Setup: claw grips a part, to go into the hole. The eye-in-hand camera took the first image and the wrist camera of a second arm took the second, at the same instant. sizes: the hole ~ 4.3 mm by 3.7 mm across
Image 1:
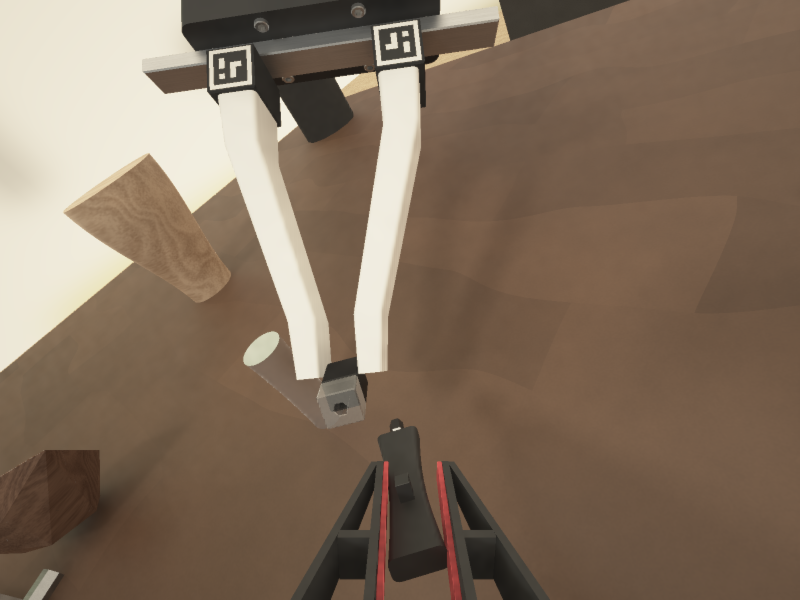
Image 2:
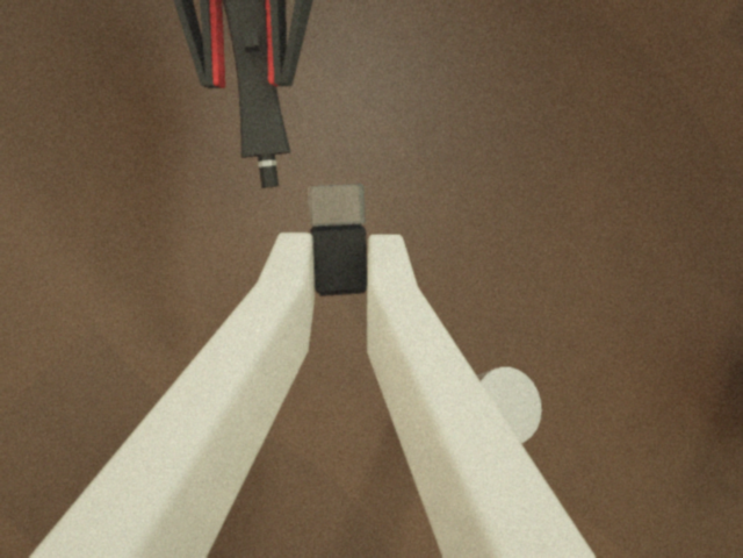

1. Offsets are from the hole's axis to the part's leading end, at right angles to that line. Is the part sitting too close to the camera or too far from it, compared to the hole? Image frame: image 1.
Too far
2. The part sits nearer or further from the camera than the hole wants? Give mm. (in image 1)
Further, 3.6 mm.
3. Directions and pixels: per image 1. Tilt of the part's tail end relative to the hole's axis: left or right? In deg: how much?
Right, 4°
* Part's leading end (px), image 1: [396, 423]
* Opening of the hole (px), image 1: [340, 409]
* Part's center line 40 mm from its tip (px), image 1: [414, 535]
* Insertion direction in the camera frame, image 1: [-0.03, -0.27, 0.96]
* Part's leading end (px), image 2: [270, 187]
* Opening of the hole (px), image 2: [334, 185]
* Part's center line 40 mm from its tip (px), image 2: [246, 8]
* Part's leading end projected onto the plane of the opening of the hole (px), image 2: [270, 188]
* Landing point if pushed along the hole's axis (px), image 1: [396, 423]
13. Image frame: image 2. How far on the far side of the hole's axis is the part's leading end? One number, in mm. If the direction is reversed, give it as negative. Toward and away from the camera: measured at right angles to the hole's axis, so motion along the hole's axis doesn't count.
8.2
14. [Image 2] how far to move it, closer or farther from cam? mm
closer, 8.2 mm
